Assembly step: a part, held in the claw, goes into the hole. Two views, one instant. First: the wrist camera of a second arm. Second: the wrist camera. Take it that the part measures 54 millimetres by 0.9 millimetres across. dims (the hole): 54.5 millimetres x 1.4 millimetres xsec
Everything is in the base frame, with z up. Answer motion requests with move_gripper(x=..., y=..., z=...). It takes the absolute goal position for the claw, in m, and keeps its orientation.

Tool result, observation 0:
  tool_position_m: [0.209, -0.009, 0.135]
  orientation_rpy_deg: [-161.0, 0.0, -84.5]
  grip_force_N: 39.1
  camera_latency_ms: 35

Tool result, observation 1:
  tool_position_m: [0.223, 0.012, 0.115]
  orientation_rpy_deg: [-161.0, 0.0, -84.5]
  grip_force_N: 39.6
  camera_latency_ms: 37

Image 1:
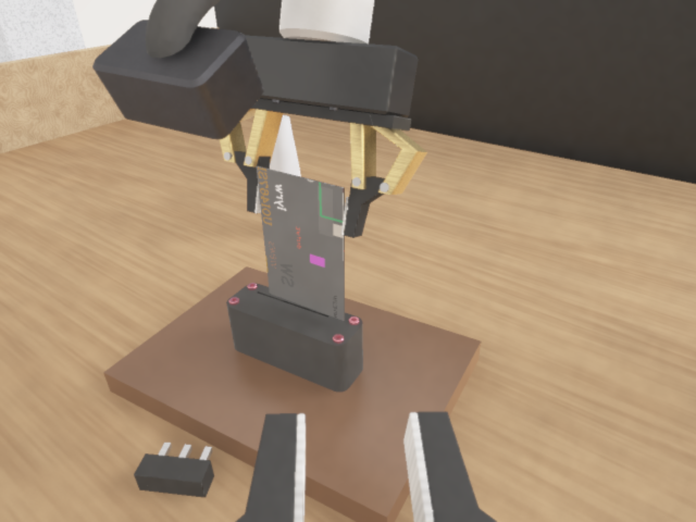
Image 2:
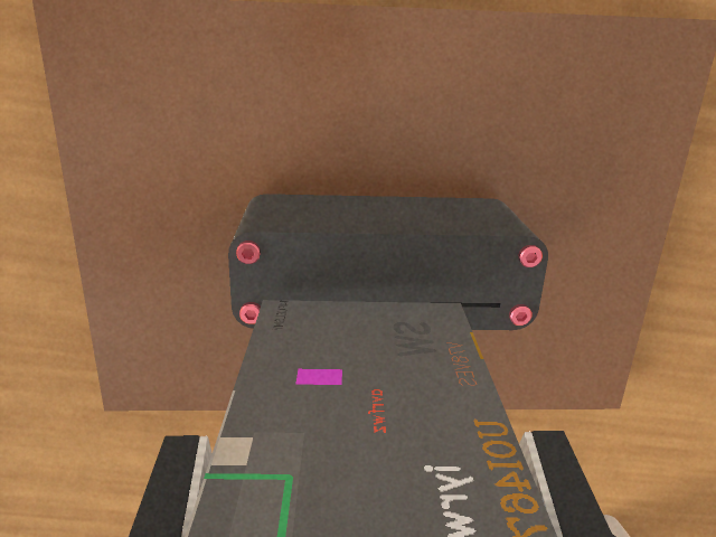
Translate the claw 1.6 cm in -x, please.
move_gripper(x=0.207, y=0.012, z=0.115)
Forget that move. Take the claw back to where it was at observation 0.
move_gripper(x=0.209, y=-0.009, z=0.135)
